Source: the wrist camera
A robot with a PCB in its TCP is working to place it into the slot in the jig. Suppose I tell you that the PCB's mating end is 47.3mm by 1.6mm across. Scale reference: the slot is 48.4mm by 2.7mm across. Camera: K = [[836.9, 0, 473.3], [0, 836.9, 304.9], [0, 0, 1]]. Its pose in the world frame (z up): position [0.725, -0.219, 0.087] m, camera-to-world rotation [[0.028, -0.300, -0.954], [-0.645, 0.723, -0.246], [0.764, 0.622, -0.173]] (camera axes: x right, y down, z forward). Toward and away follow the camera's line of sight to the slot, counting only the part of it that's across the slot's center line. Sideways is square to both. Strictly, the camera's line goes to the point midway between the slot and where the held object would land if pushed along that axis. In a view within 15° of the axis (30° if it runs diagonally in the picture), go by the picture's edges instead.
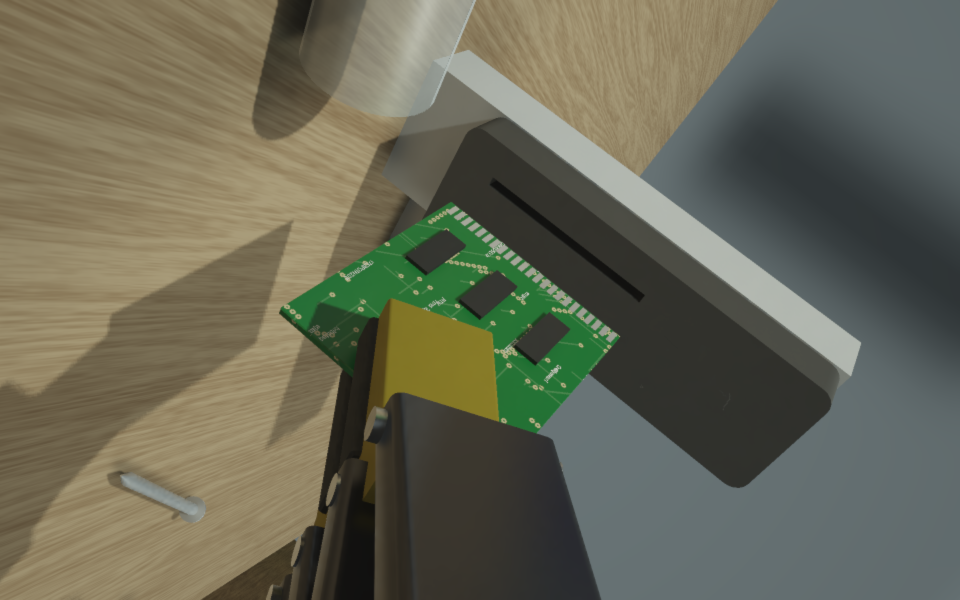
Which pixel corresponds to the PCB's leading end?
(532, 269)

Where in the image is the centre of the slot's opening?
(564, 238)

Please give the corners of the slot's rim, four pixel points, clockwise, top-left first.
(492, 177), (645, 295), (639, 302), (488, 185)

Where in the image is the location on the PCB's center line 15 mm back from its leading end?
(497, 298)

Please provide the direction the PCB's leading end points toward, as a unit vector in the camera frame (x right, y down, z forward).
[0.52, -0.43, 0.74]

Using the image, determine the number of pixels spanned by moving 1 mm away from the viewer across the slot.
3.5

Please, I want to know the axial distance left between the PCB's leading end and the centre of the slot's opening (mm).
29.7 mm

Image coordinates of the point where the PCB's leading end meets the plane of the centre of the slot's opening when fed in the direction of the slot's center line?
(585, 227)

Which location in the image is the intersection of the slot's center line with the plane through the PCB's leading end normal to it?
(510, 282)

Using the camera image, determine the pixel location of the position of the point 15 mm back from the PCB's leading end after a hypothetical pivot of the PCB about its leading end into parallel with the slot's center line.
(500, 295)

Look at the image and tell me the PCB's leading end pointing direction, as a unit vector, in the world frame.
[-0.56, -0.83, 0.01]

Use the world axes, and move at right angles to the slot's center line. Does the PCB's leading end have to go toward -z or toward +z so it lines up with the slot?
-z

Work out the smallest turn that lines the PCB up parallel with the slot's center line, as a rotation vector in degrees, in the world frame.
[0, 0, -4]

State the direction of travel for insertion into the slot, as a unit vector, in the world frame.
[-0.62, -0.79, 0.00]

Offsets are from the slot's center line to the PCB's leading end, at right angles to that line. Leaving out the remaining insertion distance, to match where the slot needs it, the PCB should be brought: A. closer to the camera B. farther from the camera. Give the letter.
B

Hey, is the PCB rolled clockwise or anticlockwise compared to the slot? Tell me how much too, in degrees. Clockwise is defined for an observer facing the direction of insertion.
0 degrees

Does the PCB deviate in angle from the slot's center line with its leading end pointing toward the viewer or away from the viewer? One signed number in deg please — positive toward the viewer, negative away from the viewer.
4

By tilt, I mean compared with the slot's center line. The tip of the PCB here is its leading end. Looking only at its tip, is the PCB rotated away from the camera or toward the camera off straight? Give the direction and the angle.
Toward the camera, 4°

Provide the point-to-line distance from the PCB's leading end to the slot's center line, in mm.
6.7 mm
